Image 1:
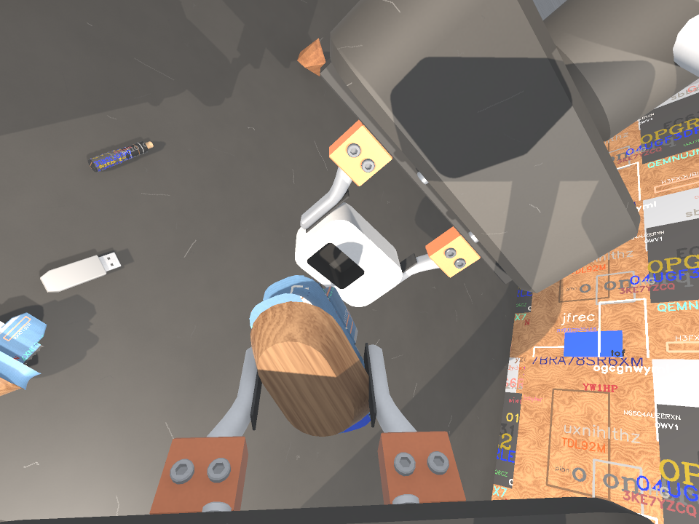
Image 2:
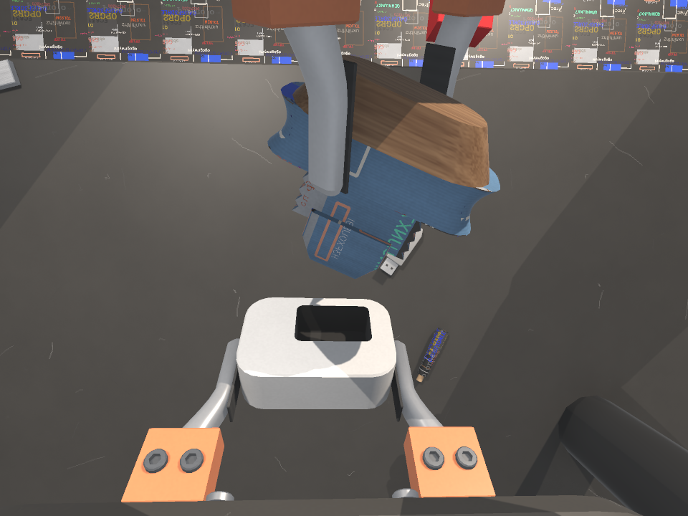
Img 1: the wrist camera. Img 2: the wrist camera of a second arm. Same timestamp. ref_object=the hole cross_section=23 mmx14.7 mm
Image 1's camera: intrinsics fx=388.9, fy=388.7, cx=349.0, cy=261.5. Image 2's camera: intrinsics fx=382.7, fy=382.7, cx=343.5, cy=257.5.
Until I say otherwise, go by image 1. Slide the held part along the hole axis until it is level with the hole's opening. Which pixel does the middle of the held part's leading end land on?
(332, 270)
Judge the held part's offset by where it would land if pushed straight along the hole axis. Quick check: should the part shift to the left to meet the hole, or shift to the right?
It should shift to the right.
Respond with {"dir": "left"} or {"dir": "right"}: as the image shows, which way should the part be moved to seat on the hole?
{"dir": "right"}
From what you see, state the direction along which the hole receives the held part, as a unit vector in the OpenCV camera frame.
[-0.06, -0.60, 0.80]
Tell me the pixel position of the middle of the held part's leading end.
(333, 305)
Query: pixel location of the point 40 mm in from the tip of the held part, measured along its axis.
(312, 373)
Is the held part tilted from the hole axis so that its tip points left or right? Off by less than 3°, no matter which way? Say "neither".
Right
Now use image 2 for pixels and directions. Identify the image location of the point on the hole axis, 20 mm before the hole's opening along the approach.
(336, 272)
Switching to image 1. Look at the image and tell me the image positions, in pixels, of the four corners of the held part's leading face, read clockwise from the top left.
(315, 294), (334, 286), (351, 316), (332, 324)
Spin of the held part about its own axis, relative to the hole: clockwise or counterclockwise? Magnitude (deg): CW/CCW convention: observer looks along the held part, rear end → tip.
Clockwise, 15.1°
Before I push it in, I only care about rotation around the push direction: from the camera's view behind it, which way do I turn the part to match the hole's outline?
Counterclockwise
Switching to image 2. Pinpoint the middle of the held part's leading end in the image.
(336, 260)
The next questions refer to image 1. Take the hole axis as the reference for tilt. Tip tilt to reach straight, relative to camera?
13.9° toward the camera.
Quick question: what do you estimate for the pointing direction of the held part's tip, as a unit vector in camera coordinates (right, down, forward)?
[0.12, -0.39, 0.91]
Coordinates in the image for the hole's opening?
(336, 267)
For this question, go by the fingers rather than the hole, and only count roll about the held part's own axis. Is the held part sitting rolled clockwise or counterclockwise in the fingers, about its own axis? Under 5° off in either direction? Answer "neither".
Counterclockwise
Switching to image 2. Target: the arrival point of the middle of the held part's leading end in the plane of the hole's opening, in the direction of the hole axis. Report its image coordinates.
(332, 316)
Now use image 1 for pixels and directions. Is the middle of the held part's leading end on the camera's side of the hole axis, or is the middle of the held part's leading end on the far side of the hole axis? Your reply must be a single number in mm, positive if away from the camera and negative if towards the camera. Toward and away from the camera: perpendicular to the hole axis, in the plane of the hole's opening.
1.7
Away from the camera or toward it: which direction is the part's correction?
Toward the camera.
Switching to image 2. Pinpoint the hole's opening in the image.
(333, 322)
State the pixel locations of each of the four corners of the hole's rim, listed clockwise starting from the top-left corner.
(297, 305), (368, 306), (372, 341), (294, 340)
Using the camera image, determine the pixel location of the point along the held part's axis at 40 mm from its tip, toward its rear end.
(397, 124)
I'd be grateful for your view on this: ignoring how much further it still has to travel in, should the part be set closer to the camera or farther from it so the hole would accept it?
closer
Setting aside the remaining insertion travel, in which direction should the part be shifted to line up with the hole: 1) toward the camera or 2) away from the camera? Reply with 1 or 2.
1
